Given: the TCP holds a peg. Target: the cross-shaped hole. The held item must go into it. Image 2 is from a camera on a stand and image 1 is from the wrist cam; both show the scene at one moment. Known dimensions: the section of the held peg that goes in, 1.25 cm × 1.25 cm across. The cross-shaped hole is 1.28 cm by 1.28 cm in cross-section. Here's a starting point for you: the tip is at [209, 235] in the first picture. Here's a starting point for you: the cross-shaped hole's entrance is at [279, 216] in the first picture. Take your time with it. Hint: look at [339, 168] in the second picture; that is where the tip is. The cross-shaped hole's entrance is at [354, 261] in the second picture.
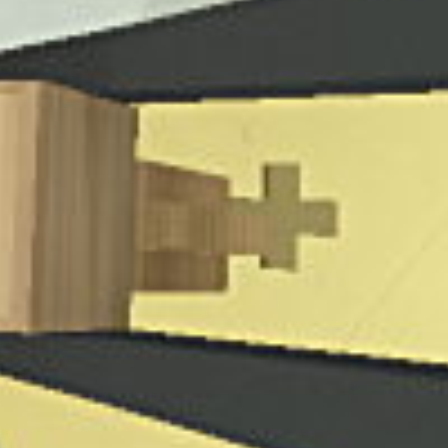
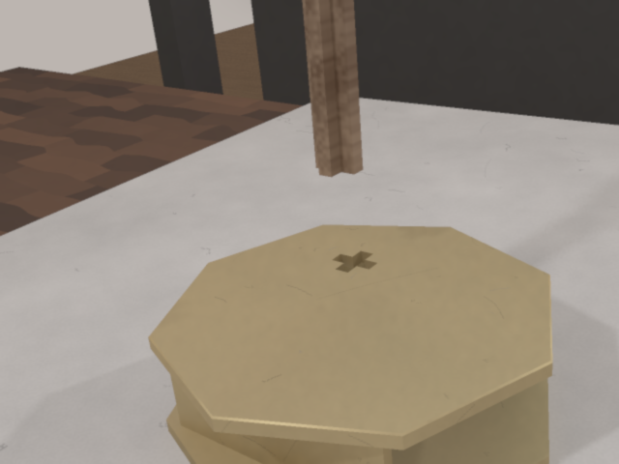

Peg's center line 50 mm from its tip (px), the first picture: [55, 218]
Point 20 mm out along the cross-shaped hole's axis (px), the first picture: [237, 215]
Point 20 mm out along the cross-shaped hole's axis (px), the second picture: [348, 196]
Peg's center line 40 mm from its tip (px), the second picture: [328, 15]
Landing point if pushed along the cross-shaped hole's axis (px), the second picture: [347, 264]
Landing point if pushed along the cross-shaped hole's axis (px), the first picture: [272, 235]
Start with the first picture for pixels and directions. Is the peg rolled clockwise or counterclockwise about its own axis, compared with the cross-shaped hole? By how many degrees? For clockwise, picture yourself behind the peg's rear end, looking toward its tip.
0.0°
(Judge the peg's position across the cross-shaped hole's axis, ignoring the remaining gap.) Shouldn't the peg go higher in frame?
Yes
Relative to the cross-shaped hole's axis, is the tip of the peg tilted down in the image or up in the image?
Down
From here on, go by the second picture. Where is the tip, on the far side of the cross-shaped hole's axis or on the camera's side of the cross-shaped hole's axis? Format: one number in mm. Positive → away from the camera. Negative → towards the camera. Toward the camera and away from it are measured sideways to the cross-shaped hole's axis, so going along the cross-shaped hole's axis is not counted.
-1.4
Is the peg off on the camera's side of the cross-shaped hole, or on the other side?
the camera's side
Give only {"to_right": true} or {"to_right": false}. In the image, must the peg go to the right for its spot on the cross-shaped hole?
{"to_right": true}
